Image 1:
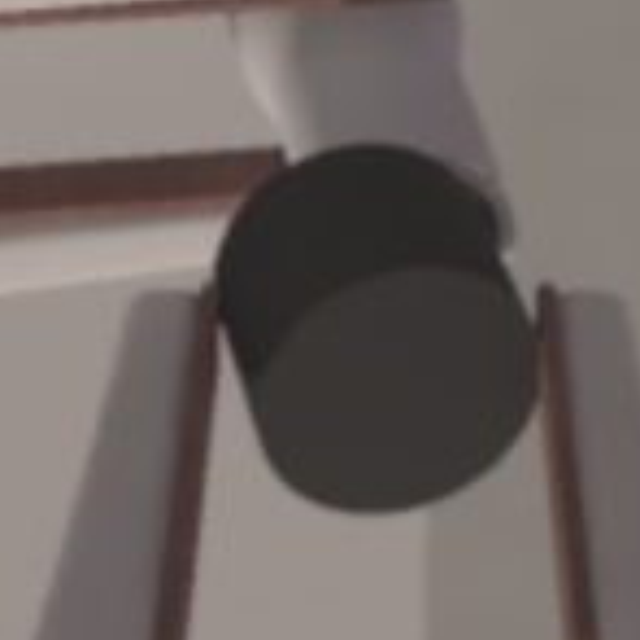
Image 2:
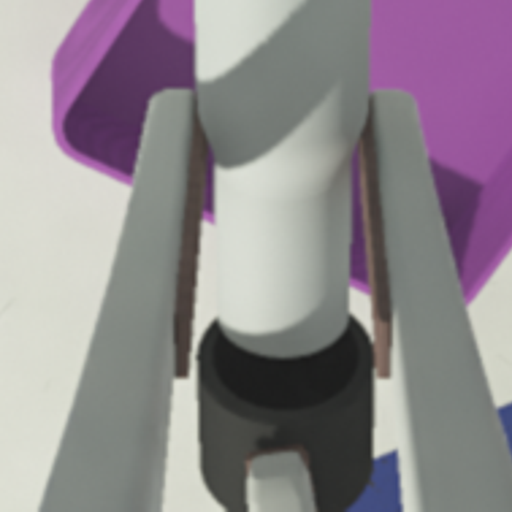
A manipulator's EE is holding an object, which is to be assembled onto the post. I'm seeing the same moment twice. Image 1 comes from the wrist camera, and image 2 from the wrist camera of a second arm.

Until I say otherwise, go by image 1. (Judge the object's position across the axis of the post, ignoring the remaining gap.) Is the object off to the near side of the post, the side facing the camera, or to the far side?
near
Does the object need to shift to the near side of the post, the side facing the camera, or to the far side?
far
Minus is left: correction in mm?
4.6 mm
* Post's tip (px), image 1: (419, 245)
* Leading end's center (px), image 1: (347, 259)
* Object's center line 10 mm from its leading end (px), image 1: (386, 357)
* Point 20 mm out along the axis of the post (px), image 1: (487, 453)
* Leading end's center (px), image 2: (285, 353)
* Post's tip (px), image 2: (283, 313)
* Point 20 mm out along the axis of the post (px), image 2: (283, 471)
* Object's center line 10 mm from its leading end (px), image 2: (286, 430)
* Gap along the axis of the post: 0.9 mm
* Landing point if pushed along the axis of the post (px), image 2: (285, 346)
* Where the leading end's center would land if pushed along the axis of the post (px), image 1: (345, 251)
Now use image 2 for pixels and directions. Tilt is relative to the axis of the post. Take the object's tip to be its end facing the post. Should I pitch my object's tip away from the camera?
Yes.
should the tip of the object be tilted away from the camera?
yes
